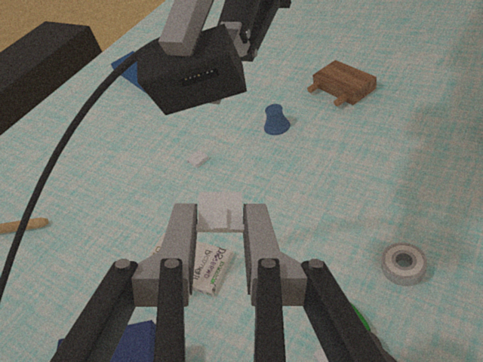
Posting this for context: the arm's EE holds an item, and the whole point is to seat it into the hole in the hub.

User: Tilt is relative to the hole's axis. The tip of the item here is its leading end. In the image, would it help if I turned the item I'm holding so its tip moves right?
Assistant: No
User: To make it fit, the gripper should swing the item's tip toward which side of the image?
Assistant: Left
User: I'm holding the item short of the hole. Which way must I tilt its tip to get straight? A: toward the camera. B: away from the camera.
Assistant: B
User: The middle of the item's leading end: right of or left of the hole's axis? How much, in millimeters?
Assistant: 4 mm right
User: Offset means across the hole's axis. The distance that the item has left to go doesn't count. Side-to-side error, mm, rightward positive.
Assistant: 4 mm
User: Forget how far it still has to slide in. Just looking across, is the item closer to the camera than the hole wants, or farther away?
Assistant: farther away
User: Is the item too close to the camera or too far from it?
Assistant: Too far
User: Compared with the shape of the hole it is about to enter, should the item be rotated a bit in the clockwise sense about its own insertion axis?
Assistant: No
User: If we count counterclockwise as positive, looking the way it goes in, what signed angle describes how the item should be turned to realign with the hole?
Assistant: 20°
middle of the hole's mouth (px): (199, 78)
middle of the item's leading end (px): (220, 193)
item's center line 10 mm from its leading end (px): (220, 217)
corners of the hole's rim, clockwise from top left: (177, 80), (216, 68), (220, 75), (182, 87)
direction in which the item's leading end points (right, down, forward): [-0.01, -0.94, 0.35]
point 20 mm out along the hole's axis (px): (202, 116)
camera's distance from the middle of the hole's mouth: 18.8 cm
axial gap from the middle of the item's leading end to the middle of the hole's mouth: 50 mm
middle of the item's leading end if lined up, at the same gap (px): (209, 181)
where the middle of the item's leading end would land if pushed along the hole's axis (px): (209, 94)
